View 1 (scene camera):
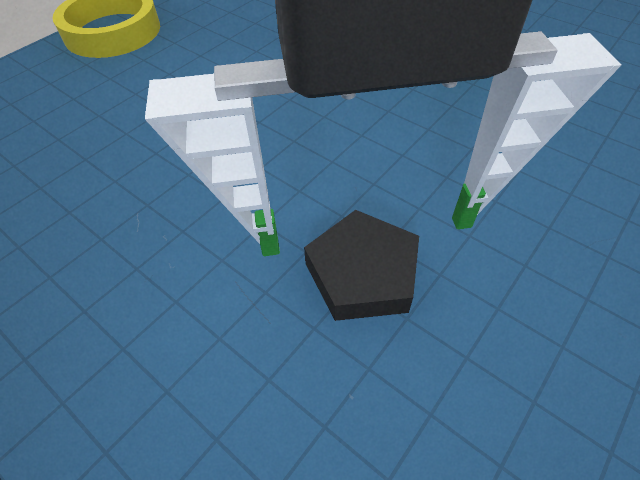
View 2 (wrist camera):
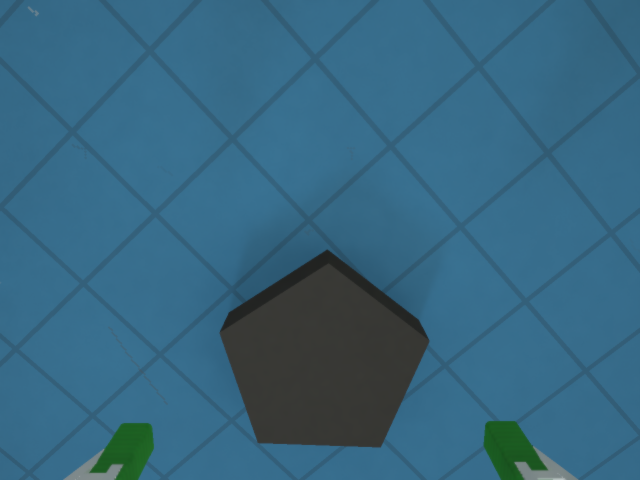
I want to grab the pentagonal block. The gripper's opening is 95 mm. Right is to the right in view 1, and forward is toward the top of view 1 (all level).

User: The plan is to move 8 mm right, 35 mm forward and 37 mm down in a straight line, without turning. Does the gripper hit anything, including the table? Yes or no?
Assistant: No
